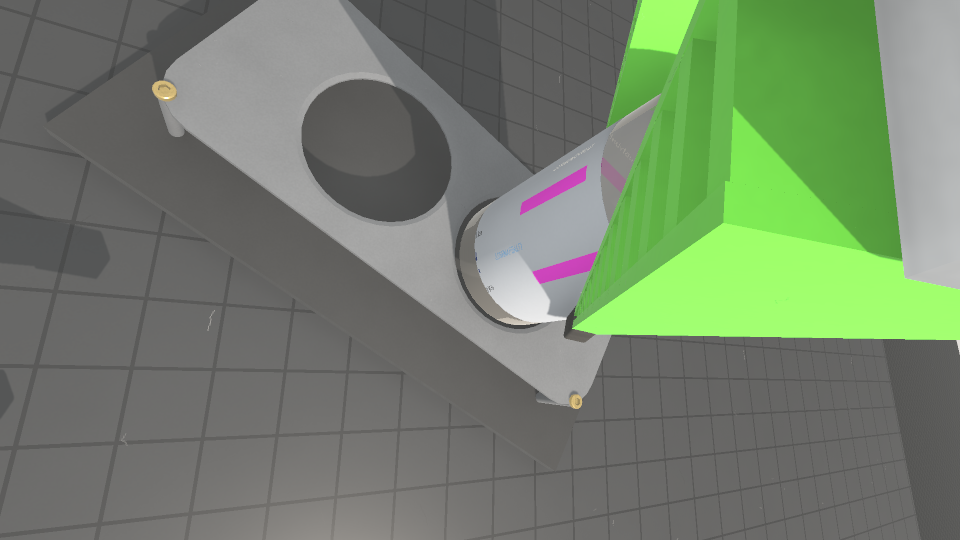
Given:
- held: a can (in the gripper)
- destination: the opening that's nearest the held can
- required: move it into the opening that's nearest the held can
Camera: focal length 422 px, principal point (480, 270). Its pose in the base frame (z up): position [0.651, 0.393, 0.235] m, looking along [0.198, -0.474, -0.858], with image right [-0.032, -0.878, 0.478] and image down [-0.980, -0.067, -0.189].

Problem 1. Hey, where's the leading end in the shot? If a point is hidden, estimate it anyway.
(513, 263)
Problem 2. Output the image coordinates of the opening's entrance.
(517, 260)
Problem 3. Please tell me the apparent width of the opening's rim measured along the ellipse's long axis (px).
136 px
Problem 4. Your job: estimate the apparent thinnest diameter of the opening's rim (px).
110 px
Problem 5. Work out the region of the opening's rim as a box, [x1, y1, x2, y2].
[456, 196, 569, 328]
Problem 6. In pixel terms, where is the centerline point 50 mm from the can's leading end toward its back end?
(594, 233)
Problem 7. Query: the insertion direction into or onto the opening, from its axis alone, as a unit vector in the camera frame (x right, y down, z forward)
[-0.48, 0.19, 0.86]
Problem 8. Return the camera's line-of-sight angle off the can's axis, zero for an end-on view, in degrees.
35°
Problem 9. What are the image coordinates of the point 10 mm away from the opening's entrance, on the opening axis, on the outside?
(530, 255)
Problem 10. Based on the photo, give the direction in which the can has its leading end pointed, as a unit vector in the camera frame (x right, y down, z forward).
[-0.48, 0.19, 0.86]
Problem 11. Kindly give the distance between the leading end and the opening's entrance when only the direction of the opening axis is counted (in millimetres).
2 mm
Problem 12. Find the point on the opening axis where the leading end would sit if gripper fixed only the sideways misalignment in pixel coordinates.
(519, 259)
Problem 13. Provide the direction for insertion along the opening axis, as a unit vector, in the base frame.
[0.00, 0.00, -1.00]
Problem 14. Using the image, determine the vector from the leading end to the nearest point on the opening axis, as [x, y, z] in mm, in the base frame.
[1.8, -3.5, 0.0]
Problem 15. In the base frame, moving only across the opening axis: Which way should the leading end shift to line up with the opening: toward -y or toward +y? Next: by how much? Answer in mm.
-y, 3 mm
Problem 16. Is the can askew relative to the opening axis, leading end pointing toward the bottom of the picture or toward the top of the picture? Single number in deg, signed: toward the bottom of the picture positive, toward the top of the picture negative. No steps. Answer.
0
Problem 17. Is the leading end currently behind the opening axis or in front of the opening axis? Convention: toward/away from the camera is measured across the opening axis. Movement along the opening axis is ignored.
In front
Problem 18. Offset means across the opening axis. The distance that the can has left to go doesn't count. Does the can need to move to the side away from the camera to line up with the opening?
Yes
